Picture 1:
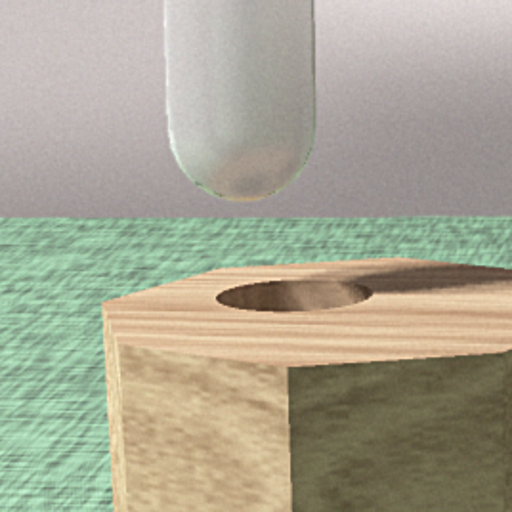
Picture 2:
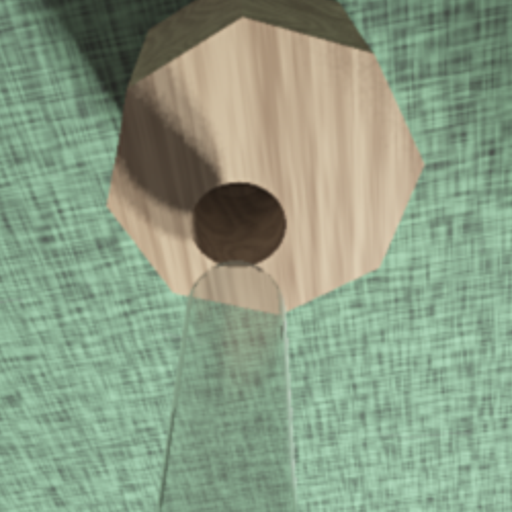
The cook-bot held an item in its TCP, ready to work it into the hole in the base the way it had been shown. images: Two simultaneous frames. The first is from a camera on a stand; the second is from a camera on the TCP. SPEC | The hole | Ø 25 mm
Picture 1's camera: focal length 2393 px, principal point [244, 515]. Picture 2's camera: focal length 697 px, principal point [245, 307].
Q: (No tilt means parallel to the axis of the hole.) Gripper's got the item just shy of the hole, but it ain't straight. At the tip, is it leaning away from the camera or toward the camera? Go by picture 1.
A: Toward

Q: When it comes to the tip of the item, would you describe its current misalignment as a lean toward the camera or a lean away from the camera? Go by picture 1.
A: Toward

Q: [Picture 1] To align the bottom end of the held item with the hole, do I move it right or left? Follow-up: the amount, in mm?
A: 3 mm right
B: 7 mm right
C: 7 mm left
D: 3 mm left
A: B

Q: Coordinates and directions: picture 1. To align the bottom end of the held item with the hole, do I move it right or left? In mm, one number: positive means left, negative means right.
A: -7

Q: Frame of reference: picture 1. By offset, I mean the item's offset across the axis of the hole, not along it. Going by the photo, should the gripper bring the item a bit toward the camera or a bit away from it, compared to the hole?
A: A bit toward the camera, 4 mm.

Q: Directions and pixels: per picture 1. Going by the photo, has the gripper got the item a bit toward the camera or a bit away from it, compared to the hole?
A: A bit away from the camera, 4 mm.

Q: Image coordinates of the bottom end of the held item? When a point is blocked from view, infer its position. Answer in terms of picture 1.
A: [244, 199]

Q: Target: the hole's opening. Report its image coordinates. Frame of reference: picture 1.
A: [294, 295]

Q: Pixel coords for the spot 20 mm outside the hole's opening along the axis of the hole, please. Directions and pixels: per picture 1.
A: [290, 169]

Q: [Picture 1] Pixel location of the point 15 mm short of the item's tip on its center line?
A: [241, 103]

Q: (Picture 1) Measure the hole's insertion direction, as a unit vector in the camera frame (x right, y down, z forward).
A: [0.04, 0.96, 0.29]

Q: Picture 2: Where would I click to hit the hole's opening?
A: [238, 226]

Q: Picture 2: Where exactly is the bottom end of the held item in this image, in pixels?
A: [236, 284]

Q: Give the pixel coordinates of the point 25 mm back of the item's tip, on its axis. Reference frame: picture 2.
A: [234, 346]

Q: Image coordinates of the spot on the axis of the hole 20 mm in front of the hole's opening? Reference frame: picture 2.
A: [239, 266]

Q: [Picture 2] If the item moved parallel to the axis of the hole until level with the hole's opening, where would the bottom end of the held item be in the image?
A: [236, 254]

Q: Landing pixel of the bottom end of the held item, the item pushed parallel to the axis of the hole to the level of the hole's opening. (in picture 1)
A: [247, 292]
